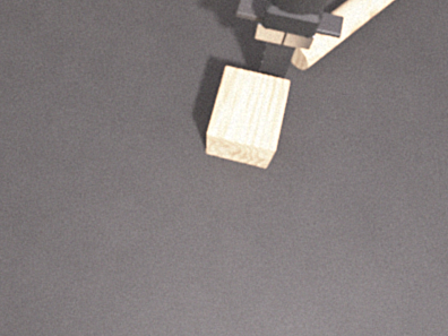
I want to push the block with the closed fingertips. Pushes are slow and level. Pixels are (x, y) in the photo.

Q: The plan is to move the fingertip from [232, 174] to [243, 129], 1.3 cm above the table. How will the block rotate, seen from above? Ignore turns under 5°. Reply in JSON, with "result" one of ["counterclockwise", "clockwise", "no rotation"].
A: {"result": "no rotation"}
